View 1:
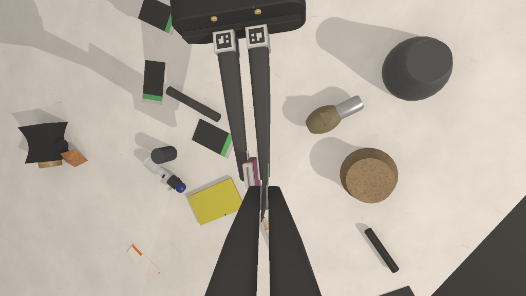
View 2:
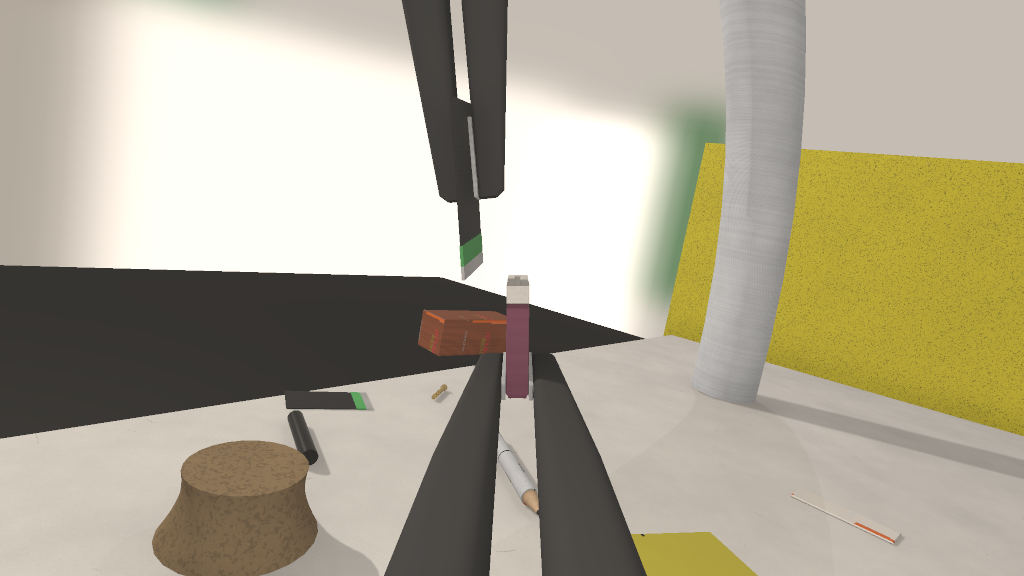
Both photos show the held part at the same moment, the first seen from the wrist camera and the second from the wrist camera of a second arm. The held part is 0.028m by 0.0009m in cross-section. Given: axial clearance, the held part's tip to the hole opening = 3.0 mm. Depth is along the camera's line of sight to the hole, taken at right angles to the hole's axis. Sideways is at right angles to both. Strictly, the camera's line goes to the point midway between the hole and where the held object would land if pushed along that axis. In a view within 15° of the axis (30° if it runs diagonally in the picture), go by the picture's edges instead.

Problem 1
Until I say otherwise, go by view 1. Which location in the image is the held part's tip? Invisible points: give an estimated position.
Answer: (267, 183)
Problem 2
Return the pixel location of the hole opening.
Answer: (249, 186)
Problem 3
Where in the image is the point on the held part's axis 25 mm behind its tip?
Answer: (265, 188)
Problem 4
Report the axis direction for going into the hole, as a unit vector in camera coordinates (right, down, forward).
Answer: [0.12, -0.12, 0.99]
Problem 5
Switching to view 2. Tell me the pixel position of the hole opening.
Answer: (518, 280)
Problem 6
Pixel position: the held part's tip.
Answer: (473, 270)
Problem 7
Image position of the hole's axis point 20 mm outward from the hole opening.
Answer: (518, 215)
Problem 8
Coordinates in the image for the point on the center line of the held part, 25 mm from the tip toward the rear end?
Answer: (468, 189)
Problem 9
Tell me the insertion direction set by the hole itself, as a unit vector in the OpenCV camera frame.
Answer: [-0.01, 0.99, 0.12]
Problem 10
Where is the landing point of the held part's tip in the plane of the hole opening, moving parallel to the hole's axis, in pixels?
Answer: (473, 280)
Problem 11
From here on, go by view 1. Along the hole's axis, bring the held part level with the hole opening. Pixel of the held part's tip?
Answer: (268, 182)
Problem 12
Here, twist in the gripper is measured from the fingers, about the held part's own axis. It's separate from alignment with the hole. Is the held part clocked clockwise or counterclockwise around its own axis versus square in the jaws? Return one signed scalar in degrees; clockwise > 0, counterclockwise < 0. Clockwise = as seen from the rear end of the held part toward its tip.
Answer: +1
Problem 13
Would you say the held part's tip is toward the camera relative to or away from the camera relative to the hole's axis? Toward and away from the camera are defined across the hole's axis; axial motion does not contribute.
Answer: toward
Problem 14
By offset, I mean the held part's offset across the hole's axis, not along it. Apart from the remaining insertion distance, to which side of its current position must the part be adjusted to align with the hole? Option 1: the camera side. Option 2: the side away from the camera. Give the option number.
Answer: 2
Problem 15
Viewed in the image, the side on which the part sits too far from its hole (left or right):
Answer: Right
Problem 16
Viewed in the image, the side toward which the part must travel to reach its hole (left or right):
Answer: Left
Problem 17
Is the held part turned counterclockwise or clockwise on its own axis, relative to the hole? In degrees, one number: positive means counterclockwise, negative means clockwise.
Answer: -7
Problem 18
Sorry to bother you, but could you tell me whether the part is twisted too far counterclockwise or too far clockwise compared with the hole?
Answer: Clockwise
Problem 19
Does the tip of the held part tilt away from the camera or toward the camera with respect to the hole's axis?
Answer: away
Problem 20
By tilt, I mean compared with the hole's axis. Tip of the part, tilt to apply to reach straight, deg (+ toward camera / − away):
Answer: 7°
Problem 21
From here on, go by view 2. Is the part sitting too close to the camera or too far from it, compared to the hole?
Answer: Too close
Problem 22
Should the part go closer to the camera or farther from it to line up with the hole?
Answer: Farther
